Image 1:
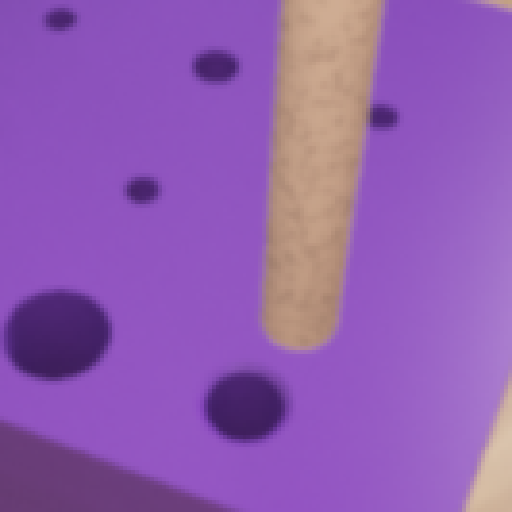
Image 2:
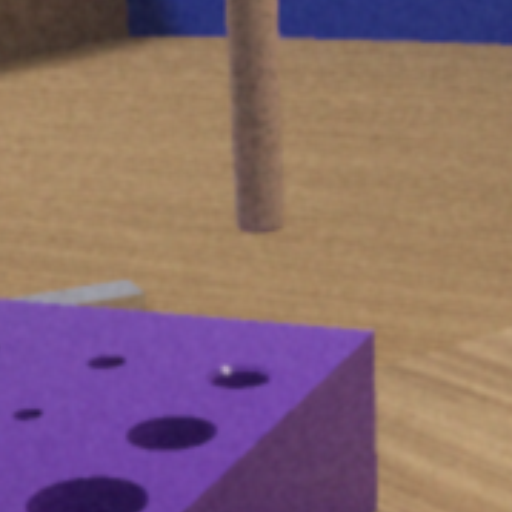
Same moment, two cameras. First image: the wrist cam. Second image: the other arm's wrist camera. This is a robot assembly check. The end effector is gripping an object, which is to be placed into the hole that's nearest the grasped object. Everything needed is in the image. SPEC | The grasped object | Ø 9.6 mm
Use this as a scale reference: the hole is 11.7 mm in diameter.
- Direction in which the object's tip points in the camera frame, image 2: [0.03, 0.96, 0.29]
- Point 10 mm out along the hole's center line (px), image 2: (238, 327)
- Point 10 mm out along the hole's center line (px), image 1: (245, 364)
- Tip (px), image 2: (260, 228)
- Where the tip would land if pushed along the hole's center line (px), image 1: (289, 434)
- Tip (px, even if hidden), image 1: (298, 322)
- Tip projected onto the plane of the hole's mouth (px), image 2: (267, 364)
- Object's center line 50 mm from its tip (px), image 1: (329, 26)
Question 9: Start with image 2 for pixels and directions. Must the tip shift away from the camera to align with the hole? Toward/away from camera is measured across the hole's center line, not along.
No
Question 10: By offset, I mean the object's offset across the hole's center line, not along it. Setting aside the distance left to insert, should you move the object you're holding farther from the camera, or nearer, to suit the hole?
Nearer
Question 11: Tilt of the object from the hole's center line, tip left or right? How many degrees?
0°
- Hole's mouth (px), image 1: (244, 402)
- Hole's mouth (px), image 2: (240, 376)
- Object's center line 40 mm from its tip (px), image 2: (252, 21)
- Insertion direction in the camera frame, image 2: [0.03, 0.95, 0.30]
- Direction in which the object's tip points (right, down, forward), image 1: [-0.01, 0.60, 0.80]
